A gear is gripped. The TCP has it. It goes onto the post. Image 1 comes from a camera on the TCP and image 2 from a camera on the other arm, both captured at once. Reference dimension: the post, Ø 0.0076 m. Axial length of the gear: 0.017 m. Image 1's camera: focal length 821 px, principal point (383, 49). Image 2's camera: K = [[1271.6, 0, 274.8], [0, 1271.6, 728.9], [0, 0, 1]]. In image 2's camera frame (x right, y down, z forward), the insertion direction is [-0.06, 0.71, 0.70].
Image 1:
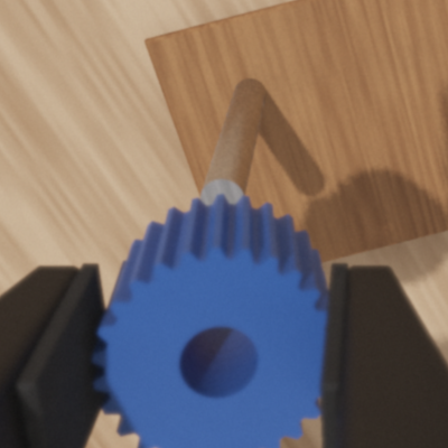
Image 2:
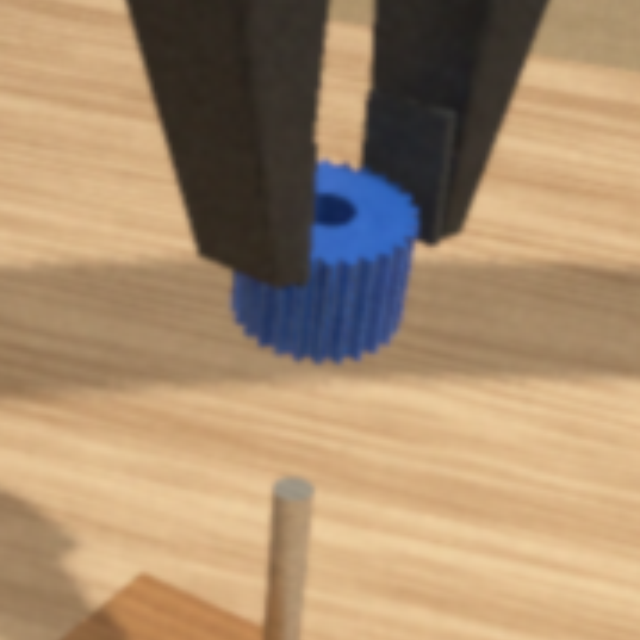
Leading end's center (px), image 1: (223, 292)
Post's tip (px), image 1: (222, 198)
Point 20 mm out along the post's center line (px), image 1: (205, 260)
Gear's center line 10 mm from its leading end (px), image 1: (220, 330)
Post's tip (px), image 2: (293, 488)
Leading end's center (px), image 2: (316, 309)
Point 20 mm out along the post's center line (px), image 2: (301, 389)
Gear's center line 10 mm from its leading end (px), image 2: (322, 252)
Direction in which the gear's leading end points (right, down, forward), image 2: [-0.07, 0.58, 0.81]
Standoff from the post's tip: 38.7 mm
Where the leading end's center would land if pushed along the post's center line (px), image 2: (298, 515)
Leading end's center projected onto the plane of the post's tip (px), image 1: (250, 163)
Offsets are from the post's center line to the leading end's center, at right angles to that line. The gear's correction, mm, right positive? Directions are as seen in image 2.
-1.3 mm
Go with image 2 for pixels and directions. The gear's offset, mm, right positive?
1.3 mm
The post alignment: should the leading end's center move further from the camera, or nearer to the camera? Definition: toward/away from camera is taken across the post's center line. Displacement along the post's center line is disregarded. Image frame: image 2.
Further
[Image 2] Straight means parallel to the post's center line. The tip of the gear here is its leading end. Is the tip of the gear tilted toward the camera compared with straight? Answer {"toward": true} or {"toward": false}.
{"toward": false}
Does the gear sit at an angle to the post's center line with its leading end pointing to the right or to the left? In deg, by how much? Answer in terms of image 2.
Left, 1°
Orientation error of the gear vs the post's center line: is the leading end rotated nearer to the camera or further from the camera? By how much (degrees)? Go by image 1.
Further, 9°
